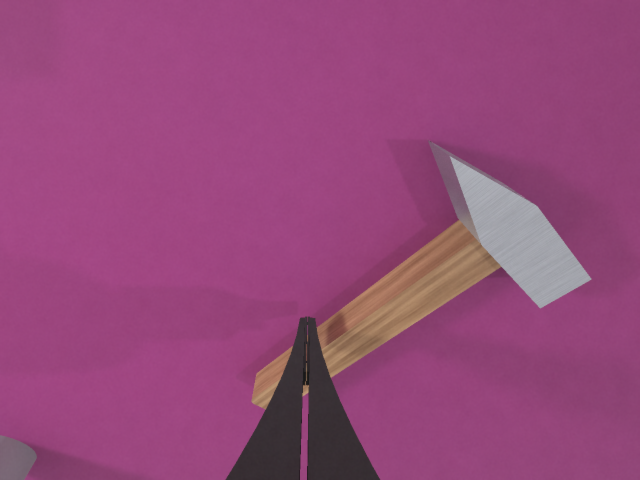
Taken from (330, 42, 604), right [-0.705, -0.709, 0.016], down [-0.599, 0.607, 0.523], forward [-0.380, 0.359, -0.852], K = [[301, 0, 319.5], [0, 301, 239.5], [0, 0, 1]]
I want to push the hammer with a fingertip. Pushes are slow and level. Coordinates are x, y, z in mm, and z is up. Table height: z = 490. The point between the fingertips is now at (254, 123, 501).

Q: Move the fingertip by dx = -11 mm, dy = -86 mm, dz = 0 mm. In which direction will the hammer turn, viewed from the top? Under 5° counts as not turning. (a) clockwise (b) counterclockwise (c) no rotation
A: c

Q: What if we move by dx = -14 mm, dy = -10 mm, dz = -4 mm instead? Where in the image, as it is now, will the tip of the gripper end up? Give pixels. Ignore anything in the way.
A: (342, 320)
